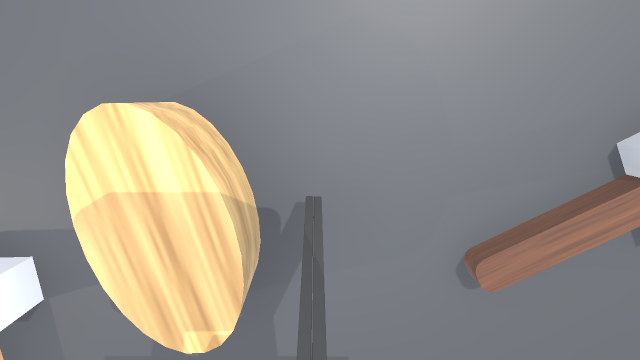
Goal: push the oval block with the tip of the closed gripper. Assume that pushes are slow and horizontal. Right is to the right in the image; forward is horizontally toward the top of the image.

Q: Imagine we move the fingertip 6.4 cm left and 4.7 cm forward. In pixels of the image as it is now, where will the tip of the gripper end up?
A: [147, 102]

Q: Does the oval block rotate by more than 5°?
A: Yes

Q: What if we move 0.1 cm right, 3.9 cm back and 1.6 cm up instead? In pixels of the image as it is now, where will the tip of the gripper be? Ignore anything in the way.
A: [317, 319]

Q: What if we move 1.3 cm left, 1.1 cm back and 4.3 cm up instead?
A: [271, 298]
